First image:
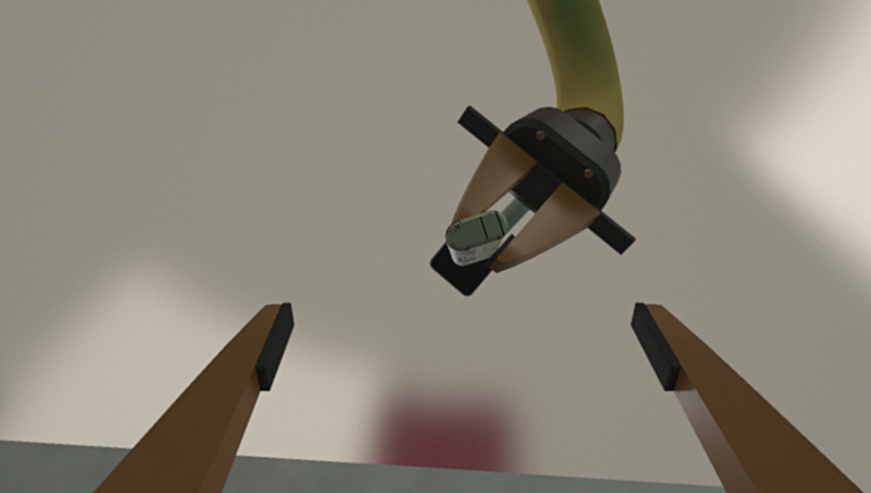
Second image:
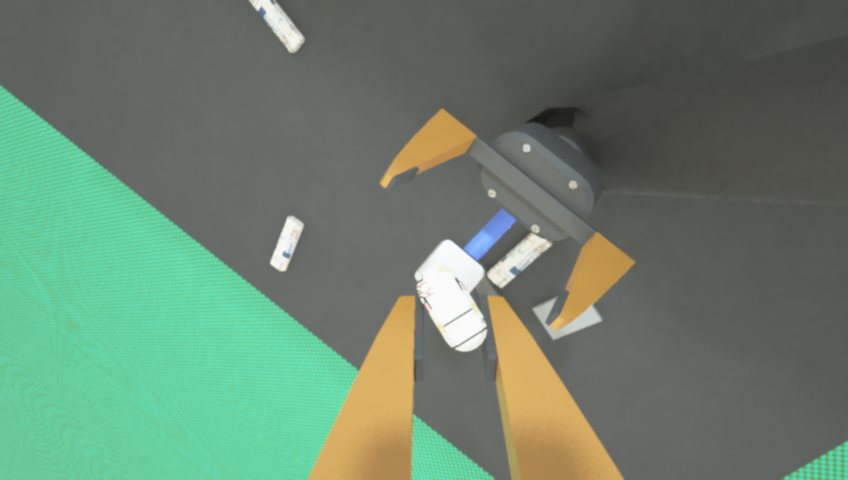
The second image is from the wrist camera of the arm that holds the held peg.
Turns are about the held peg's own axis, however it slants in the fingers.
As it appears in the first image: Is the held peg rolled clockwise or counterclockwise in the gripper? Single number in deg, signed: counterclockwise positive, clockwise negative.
-32

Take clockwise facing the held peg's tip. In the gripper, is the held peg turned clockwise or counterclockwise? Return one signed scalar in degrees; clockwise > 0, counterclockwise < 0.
32
